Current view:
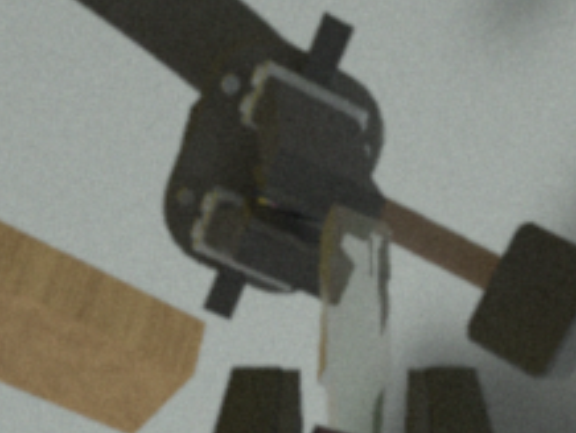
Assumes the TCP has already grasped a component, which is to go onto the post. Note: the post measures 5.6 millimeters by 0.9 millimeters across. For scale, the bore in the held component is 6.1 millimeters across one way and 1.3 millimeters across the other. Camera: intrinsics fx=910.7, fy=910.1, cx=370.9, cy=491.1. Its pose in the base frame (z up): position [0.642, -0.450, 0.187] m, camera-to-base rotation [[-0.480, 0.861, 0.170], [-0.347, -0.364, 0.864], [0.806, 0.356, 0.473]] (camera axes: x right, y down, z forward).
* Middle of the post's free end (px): [309, 214]
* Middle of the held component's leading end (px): [355, 227]
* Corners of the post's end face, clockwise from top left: [296, 206], [323, 219], [322, 223], [294, 210]
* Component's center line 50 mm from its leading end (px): [355, 402]
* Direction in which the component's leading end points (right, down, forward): [-0.01, -0.72, 0.69]

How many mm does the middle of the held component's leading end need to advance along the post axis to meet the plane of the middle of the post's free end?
Can't tell exactly from nearly end-on: probably 0 to 19 mm. A side view would help.
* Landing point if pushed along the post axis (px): [351, 226]

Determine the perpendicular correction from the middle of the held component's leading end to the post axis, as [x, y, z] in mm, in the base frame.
[2.0, 1.3, -8.0]

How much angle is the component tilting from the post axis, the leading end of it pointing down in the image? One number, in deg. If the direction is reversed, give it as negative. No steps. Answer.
-28

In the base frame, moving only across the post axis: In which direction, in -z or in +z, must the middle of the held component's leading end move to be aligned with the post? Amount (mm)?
-z, 8.0 mm

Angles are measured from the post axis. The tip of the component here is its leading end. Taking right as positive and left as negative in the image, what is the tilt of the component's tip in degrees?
10°

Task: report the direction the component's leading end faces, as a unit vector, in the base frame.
[-0.50, 0.87, 0.06]

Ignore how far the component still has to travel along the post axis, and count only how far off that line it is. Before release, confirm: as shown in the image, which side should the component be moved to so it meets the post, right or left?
Left

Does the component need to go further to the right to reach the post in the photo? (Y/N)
N

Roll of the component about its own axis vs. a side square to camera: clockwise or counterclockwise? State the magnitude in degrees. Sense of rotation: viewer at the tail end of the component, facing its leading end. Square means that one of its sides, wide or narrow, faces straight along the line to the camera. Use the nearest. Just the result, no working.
Clockwise, 22 deg

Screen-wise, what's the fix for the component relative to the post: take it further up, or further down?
Take it further up on the screen.

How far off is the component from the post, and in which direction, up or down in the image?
2.2 mm down

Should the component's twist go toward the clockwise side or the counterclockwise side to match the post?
clockwise

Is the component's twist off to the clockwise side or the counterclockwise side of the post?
counterclockwise
